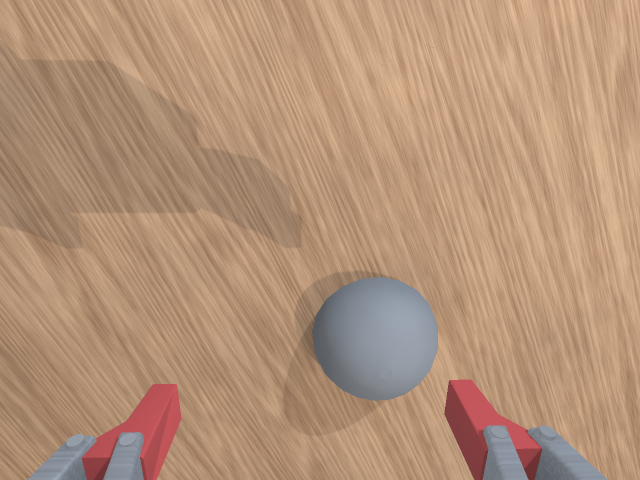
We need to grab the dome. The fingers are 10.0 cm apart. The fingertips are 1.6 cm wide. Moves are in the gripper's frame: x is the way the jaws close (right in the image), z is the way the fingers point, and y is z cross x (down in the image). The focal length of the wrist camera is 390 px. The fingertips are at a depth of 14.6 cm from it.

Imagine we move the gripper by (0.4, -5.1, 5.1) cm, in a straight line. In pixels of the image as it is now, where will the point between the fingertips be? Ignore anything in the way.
(320, 230)

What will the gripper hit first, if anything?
Nothing
